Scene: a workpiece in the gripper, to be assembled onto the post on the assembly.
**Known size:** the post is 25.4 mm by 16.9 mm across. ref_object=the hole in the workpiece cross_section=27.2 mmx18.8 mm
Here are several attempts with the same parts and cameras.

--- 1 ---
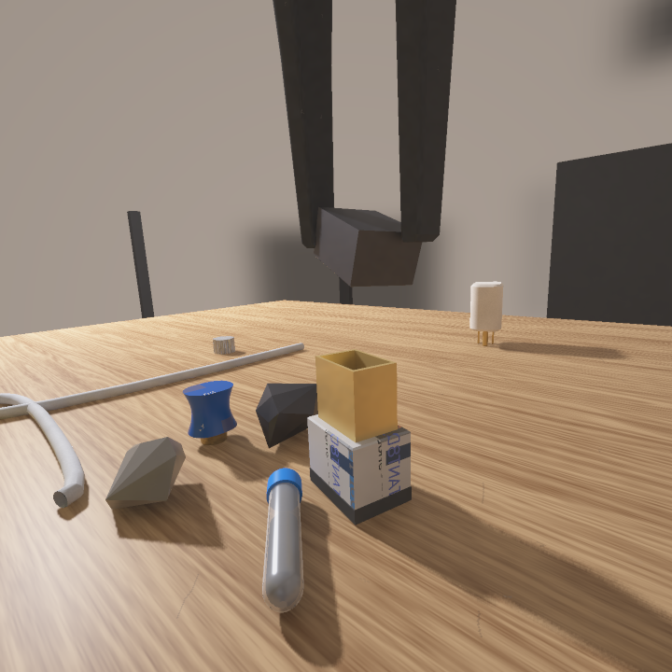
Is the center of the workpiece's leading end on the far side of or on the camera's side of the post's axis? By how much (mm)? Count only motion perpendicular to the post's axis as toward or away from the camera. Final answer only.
1.2 mm to the far side
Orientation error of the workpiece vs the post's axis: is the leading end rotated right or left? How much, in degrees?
10 deg left
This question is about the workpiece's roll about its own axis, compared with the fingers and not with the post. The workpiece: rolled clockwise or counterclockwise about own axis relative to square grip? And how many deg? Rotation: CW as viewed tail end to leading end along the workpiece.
22 deg clockwise
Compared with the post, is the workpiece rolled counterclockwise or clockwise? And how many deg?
6 deg clockwise
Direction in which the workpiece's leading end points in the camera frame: [-0.14, 0.88, 0.46]

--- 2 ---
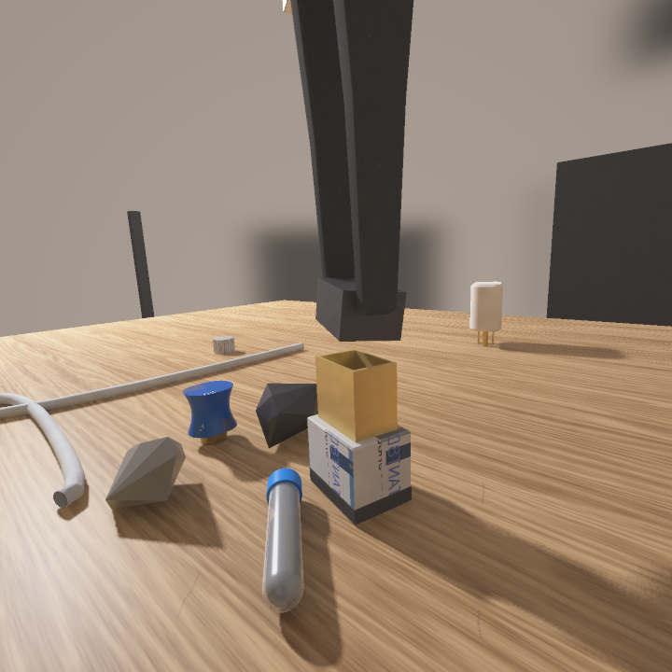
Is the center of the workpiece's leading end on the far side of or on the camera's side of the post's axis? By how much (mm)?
8.9 mm to the far side
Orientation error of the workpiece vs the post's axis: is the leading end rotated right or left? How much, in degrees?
7 deg left
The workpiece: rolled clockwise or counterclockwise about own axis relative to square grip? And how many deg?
0 deg
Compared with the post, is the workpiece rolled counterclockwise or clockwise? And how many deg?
13 deg clockwise
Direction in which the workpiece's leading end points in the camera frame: [-0.08, 0.96, 0.26]

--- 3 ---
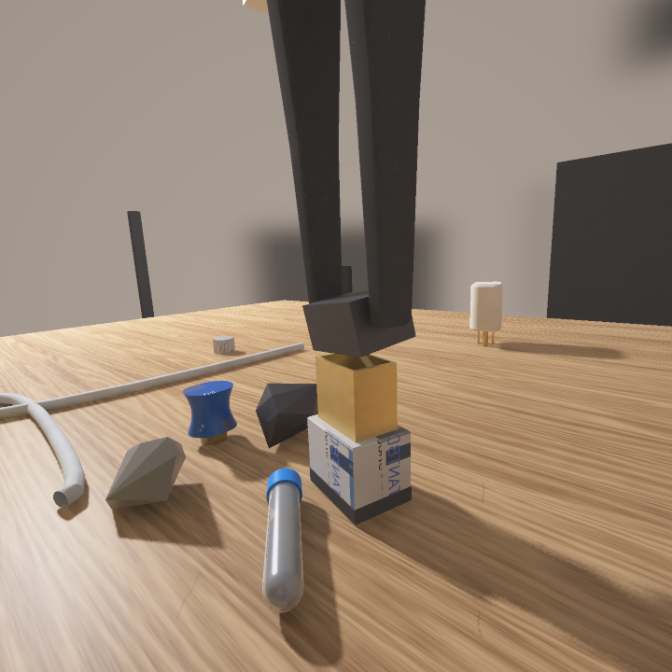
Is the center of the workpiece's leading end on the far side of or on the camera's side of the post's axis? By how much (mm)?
2.0 mm to the camera's side
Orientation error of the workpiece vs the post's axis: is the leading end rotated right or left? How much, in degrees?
11 deg right
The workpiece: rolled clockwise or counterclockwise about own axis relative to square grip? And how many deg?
0 deg
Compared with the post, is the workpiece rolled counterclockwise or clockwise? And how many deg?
1 deg counterclockwise
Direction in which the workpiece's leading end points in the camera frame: [0.22, 0.96, 0.18]

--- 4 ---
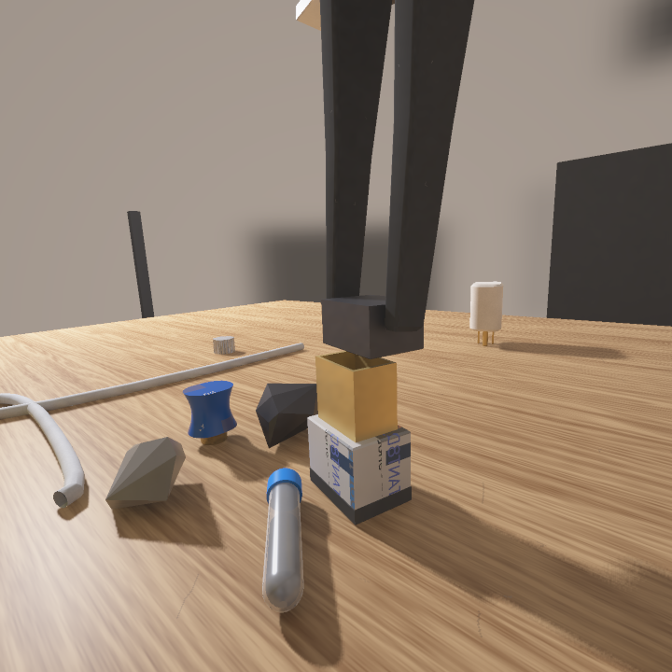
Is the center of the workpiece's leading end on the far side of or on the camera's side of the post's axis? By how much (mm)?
4.3 mm to the far side
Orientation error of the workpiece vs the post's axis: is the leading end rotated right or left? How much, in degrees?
0 deg
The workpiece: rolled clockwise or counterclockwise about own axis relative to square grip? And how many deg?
0 deg
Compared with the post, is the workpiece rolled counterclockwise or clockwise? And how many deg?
0 deg
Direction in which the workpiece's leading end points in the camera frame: [0.04, 0.98, 0.20]

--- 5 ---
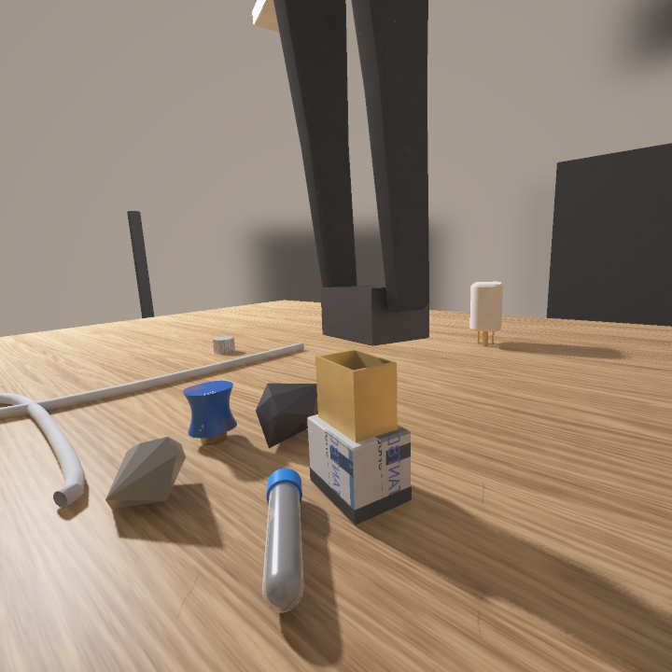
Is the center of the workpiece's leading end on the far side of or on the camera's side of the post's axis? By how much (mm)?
2.8 mm to the camera's side
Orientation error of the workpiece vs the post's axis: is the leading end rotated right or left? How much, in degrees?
0 deg
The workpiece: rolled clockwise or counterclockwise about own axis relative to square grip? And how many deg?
0 deg
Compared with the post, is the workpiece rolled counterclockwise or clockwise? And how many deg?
0 deg
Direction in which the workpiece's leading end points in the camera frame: [0.03, 0.99, 0.15]

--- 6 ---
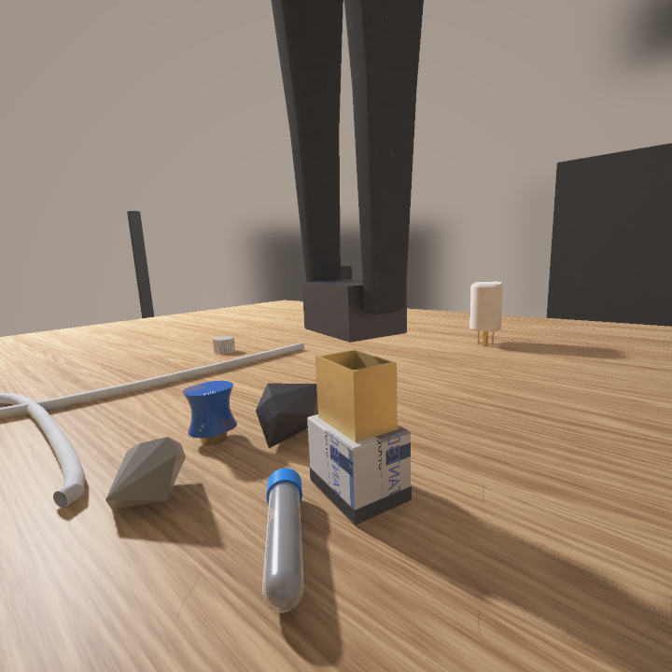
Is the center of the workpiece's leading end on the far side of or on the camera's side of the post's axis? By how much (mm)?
0.0 mm
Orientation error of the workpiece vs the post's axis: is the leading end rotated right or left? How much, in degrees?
0 deg
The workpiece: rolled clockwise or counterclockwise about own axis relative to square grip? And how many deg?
0 deg
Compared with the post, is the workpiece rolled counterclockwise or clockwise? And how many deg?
0 deg
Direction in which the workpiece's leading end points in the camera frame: [0.04, 0.98, 0.20]

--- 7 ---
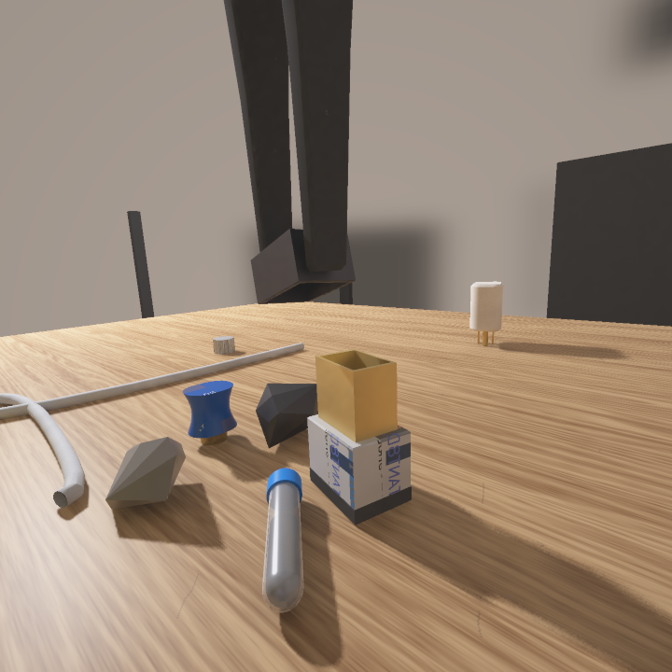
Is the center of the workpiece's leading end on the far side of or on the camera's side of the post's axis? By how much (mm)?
5.6 mm to the far side
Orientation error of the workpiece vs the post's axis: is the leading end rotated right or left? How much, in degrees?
7 deg right
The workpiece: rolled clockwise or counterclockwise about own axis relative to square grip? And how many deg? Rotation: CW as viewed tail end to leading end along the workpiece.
6 deg counterclockwise
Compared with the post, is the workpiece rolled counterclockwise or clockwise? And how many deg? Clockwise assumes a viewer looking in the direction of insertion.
6 deg counterclockwise
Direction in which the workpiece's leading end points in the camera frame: [0.17, 0.98, -0.07]

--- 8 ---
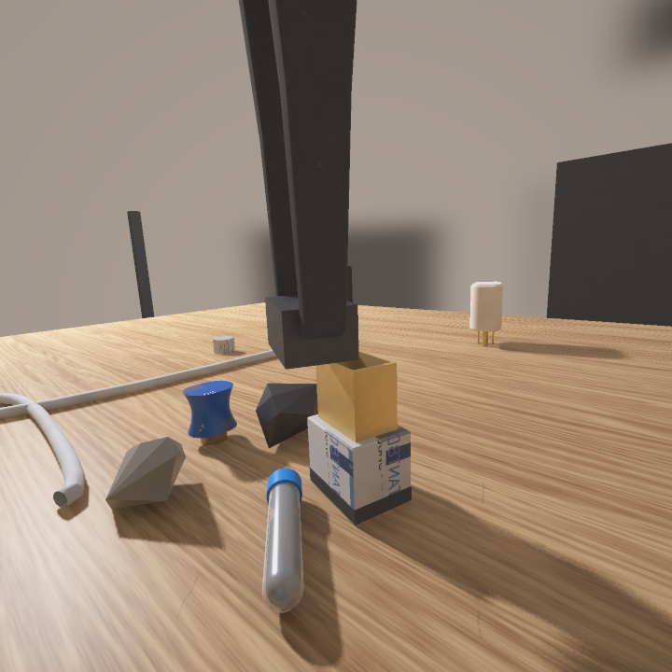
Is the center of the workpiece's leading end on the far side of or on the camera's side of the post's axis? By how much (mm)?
8.2 mm to the camera's side
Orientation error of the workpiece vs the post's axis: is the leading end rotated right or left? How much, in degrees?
0 deg
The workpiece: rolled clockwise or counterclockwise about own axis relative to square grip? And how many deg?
0 deg
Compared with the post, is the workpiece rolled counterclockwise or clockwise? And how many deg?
12 deg clockwise
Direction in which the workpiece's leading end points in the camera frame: [0.03, 0.97, 0.24]
